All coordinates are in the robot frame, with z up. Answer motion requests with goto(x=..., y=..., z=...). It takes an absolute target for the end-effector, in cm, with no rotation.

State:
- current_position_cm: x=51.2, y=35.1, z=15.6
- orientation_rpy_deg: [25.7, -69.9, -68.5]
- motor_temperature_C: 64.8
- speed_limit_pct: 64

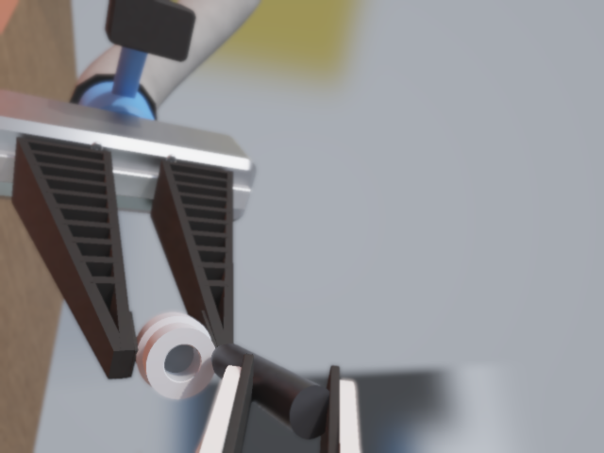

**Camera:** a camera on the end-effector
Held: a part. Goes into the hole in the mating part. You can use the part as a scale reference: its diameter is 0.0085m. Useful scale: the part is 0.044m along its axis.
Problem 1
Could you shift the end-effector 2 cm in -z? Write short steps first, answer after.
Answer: Now at x=51.2, y=35.1, z=15.6
Move by x=0.0, y=0.0, z=-2.0
x: 51.2 + 0.0 = 51.2
y: 35.1 + 0.0 = 35.1
z: 15.6 - 2.0 = 13.6
Answer: goto(x=51.2, y=35.1, z=13.6)
